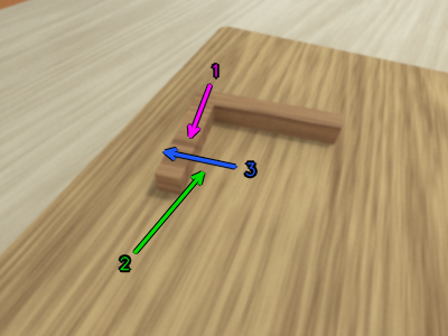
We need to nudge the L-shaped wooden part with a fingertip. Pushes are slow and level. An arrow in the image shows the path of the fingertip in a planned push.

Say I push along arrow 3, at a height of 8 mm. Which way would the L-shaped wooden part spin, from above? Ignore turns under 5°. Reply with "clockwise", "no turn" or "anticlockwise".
clockwise
